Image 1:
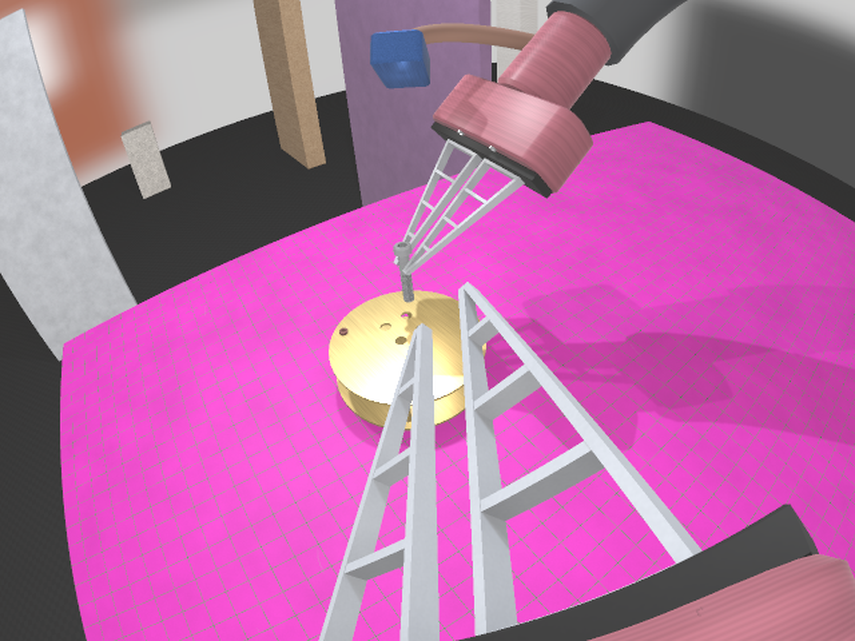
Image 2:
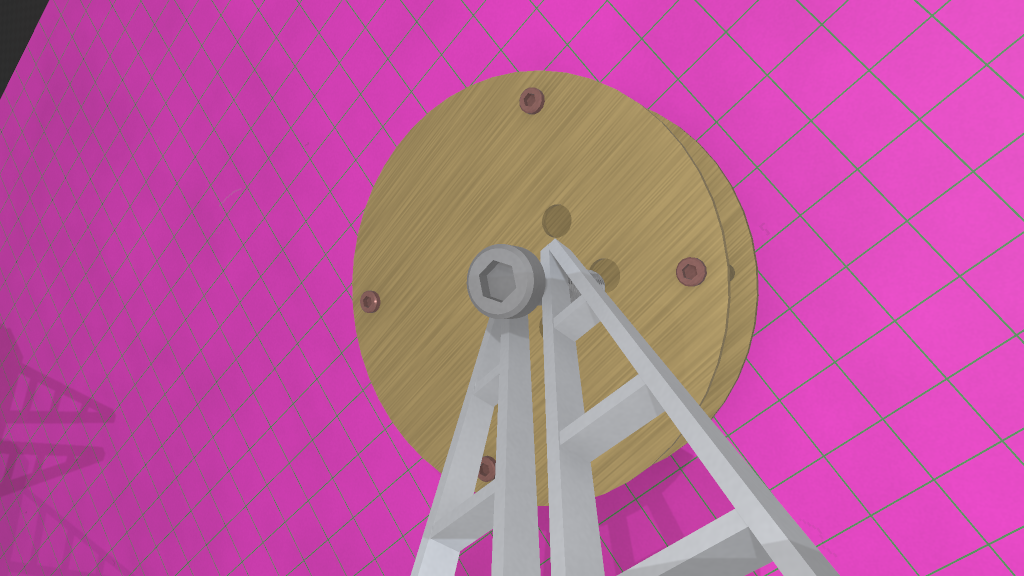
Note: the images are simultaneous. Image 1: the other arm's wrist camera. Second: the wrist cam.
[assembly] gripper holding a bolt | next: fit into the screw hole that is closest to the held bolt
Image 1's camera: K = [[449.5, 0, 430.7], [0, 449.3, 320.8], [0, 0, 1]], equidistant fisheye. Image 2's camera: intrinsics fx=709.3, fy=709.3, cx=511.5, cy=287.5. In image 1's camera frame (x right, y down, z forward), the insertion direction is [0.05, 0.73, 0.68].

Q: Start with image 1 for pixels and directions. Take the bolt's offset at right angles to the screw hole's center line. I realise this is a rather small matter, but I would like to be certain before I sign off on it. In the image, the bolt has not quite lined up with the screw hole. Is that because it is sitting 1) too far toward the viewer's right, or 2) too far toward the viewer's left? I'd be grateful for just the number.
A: 1
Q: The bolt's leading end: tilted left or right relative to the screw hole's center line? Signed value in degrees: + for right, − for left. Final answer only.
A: 1
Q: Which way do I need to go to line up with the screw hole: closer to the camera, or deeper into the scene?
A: Closer to the camera.
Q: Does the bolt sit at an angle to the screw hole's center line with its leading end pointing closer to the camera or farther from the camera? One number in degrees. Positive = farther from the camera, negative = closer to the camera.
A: -6
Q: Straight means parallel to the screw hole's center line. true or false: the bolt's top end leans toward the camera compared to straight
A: false
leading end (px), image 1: [409, 299]
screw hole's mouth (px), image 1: [406, 315]
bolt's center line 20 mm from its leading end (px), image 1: [406, 275]
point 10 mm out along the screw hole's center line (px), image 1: [405, 305]
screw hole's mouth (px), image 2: [604, 275]
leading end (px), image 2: [588, 288]
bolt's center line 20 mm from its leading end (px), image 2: [554, 285]
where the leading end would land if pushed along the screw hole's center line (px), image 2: [612, 287]
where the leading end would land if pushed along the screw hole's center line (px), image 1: [410, 313]
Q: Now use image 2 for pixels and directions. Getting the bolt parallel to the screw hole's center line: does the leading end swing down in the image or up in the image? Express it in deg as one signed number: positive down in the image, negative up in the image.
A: -2
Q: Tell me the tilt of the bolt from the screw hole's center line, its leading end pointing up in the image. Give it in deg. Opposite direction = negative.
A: -2
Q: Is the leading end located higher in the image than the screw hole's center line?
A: no
